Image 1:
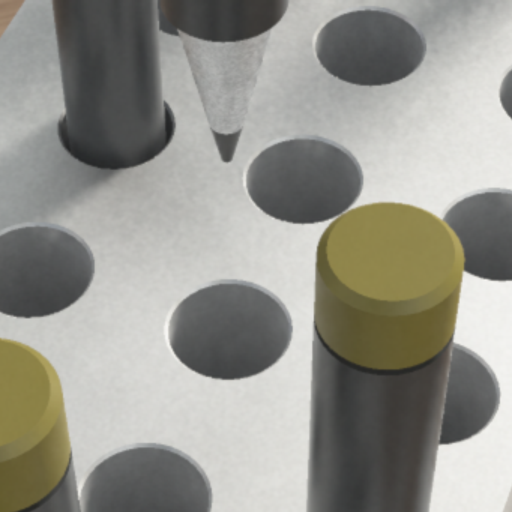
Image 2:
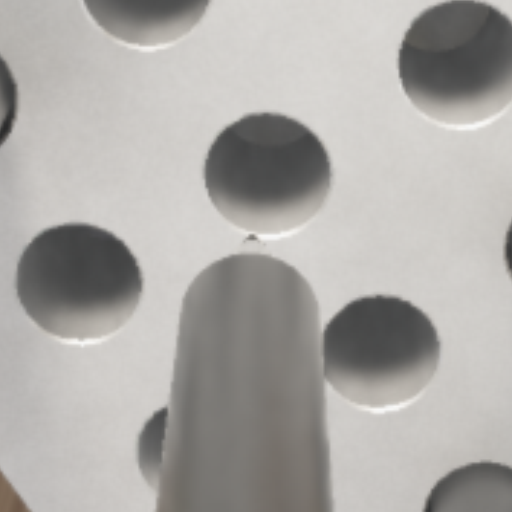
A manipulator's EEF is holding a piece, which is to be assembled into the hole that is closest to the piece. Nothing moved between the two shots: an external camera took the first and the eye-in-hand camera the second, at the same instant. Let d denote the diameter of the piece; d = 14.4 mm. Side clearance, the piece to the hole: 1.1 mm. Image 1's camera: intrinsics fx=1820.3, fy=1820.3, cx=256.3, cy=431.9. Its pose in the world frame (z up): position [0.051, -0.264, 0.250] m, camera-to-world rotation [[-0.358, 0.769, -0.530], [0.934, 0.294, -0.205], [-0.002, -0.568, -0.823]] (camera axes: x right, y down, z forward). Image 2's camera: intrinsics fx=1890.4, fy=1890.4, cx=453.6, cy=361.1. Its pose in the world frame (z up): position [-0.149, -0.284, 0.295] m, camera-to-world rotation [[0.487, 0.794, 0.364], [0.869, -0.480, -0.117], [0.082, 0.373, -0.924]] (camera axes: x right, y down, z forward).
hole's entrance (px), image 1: (228, 328)
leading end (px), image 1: (226, 158)
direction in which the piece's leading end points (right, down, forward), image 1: [0.00, 0.56, 0.83]
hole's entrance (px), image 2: (267, 175)
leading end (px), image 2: (252, 239)
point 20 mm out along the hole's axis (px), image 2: (266, 222)
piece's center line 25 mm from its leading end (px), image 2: (250, 315)
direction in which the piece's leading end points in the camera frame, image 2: [-0.09, -0.37, 0.92]
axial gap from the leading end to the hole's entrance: 31.3 mm
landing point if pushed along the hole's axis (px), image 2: (256, 164)
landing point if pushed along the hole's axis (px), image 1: (230, 317)
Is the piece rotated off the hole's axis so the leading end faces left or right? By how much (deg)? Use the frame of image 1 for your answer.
0°
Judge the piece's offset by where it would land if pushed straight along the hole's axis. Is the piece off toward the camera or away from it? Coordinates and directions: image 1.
away
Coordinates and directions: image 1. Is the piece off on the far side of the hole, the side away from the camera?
Yes
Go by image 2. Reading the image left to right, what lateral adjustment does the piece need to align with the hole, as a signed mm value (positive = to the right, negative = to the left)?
+1.5 mm
